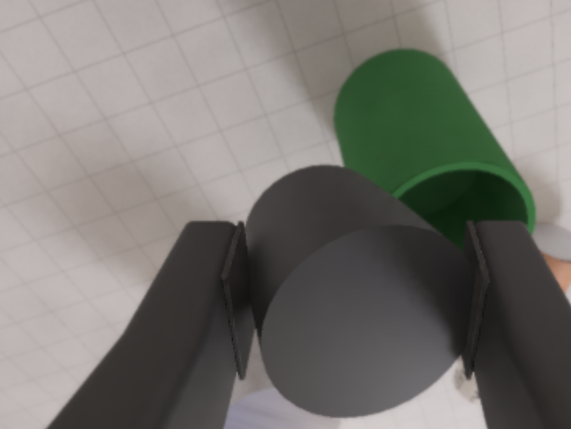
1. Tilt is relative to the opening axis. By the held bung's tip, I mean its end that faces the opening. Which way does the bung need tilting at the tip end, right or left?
Right

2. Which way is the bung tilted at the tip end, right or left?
Left

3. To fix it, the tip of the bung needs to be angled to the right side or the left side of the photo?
It needs to be angled to the right side.

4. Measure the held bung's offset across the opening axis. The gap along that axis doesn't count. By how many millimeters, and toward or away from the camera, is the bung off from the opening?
13.2 mm toward the camera.

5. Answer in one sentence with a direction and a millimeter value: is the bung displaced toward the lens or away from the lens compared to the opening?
It is displaced 13.2 mm toward the lens.

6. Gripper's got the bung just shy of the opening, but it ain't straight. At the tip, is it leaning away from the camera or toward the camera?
Away

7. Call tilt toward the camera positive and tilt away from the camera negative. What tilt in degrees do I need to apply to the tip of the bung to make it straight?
+7°

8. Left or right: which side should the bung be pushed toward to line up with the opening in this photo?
right
